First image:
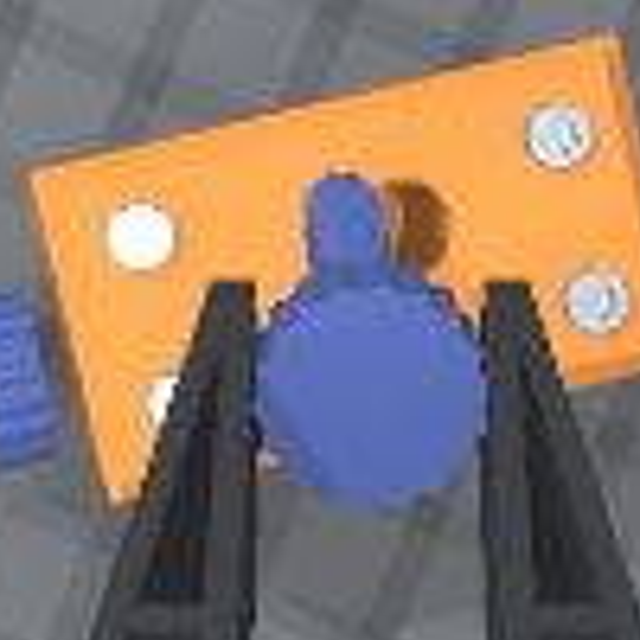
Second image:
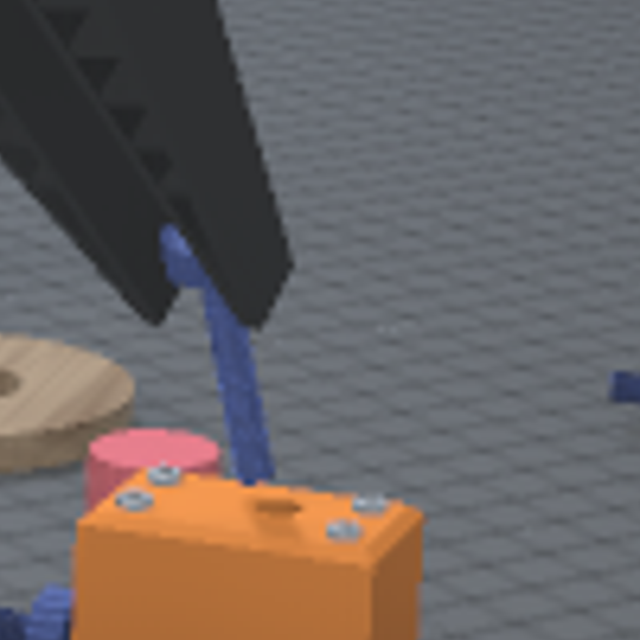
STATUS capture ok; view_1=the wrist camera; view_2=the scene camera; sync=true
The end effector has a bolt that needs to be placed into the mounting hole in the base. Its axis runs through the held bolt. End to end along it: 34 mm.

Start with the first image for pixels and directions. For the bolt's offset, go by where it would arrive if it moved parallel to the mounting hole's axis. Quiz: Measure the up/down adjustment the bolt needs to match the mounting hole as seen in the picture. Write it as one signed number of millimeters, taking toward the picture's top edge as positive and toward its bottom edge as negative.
-1.3 mm

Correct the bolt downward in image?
Yes

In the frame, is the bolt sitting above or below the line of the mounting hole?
Above

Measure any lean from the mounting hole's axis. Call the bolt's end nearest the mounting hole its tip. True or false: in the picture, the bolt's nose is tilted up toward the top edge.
True

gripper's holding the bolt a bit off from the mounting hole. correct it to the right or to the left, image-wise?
to the right

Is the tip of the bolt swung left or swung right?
It's swung right.

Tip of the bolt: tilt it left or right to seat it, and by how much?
Left by 5°

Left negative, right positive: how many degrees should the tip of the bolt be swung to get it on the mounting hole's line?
-5°
